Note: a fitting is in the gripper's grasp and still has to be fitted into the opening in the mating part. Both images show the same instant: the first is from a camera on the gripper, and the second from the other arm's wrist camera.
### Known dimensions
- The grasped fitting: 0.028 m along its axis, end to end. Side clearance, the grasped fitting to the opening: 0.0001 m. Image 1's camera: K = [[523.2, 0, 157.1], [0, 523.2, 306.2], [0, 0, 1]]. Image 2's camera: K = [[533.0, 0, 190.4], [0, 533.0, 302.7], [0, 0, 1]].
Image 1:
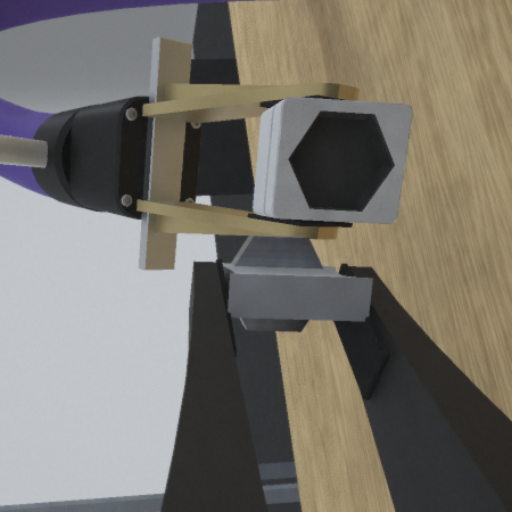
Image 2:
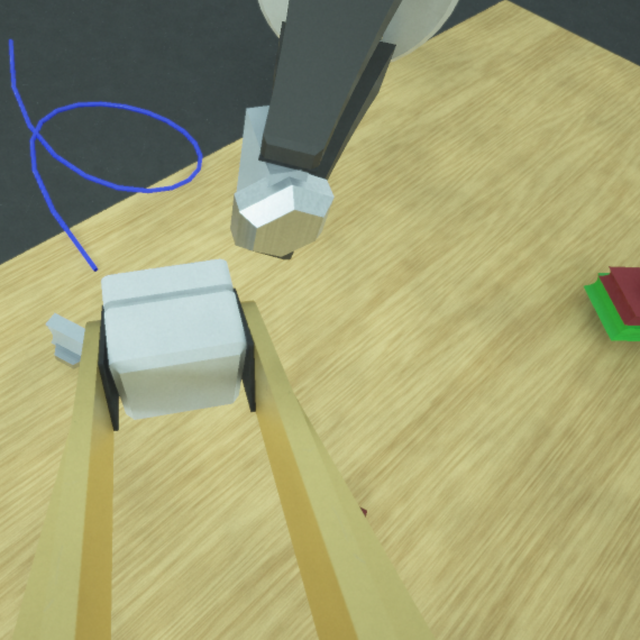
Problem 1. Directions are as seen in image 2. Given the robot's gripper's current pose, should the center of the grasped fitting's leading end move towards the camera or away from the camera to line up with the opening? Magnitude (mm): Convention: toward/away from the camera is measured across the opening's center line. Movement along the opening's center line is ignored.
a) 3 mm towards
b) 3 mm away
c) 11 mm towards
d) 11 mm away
d

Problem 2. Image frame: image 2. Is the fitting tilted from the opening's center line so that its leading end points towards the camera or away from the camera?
away
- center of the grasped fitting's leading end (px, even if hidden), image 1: x=269, y=279
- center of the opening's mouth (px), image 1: x=341, y=162
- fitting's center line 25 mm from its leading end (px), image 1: x=296, y=295
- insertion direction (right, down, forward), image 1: [-0.04, -0.21, 0.98]
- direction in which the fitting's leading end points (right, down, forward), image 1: [-0.02, -0.18, 0.98]
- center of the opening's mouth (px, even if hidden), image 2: x=167, y=303
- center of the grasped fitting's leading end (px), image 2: x=287, y=234
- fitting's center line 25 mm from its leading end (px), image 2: x=260, y=158
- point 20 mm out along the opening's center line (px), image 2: x=157, y=242
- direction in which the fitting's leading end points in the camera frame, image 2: [0.19, 0.85, -0.49]
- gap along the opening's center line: 4 mm
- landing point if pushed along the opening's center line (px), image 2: x=291, y=247
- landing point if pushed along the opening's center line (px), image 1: x=265, y=277

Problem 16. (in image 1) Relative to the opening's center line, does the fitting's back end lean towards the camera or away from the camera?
towards

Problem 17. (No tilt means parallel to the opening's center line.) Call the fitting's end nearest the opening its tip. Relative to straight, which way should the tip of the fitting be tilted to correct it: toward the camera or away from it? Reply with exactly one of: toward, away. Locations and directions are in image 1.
toward
